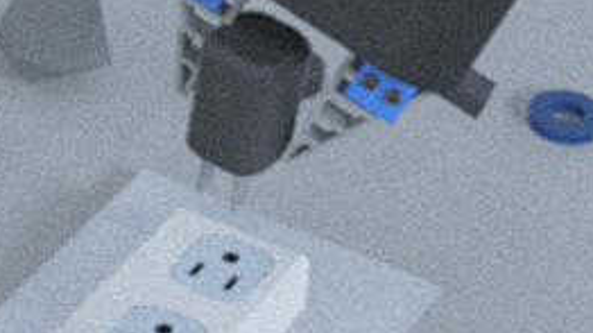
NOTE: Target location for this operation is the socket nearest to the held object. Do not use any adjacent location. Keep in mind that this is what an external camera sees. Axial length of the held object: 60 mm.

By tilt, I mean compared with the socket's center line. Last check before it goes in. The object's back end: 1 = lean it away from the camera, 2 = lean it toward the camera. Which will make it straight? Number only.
1
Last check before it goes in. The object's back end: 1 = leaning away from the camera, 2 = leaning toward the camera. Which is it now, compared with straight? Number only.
2
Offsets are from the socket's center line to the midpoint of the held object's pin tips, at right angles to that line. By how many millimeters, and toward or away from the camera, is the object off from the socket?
2.1 mm away from the camera.
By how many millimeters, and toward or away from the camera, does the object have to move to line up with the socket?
2.1 mm toward the camera.
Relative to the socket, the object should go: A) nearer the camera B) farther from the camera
A
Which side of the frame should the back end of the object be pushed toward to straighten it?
Left
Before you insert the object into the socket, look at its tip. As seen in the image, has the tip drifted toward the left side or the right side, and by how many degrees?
The left side, 6 degrees
